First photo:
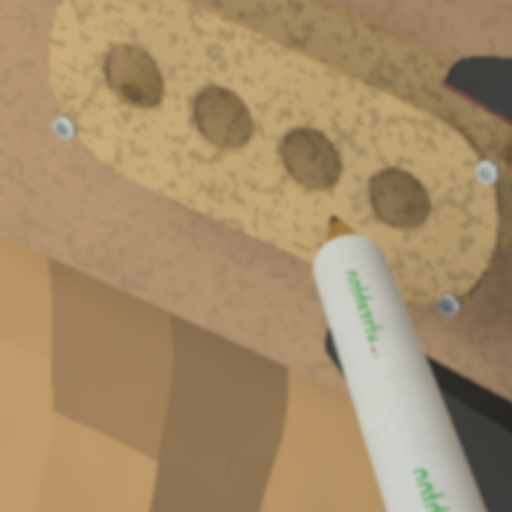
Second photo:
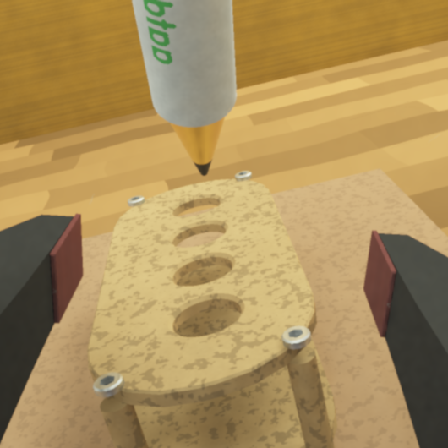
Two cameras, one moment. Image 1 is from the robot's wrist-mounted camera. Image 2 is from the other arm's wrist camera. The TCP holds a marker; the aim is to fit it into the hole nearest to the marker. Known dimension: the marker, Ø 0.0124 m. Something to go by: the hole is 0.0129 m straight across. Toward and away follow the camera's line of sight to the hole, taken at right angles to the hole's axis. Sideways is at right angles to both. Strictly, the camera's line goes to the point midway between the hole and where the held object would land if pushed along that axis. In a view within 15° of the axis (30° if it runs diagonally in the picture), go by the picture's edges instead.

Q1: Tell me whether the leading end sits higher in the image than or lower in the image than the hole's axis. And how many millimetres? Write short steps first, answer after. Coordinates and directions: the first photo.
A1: Leading end at (333, 218), hole at (398, 201)
Gap along the axis ≈ 25.4 mm
Pushed straight in, it lands at (390, 169)
Its miss has a component of 29.0 px up in the image
Scale that way ≈ 5.35 px/mm
Offset = 29.0 / 5.35 = 5.4 mm
Final answer: 5.4 mm higher

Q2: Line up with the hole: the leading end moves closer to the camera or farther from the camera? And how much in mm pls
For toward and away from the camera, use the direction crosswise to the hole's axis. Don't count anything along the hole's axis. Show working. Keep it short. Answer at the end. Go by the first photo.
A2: The first photo: leading end at (333, 218), hole at (398, 201)
The second photo: leading end at (204, 172), hole at (206, 314)
Let g be the gap along the axis, d the offset away from the first photo's camera, and s the offset downward in the first photo
s ≈ -5.4 mm
In the first photo it looks 10.6 mm out along the axis: 0.54 g + 0.84 d + 0.02 s = 10.6
In the second photo it looks 23.3 mm out along the axis: 0.87 g + 0.28 d - 0.41 s = 23.3
Solving: g = 25.4 mm, d = -3.6 mm
Final answer: 3.6 mm farther

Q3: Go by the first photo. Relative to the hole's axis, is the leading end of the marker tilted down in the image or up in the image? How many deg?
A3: 26° up

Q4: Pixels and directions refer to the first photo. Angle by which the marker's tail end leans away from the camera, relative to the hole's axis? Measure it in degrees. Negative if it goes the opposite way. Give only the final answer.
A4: -23
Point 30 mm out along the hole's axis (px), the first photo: (330, 262)
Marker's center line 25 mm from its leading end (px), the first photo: (357, 287)
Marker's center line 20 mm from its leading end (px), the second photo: (193, 87)
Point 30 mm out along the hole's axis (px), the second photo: (163, 160)
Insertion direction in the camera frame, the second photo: [0.19, 0.90, 0.40]
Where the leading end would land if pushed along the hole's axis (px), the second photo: (235, 298)

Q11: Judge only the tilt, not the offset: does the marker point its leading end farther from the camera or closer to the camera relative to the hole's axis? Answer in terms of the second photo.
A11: Farther

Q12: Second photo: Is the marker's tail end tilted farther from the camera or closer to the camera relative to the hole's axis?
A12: Closer

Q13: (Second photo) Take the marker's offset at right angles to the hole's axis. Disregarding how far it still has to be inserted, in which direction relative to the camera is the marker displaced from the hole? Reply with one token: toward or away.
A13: away

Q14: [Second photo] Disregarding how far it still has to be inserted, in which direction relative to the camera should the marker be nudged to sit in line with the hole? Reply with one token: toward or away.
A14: toward
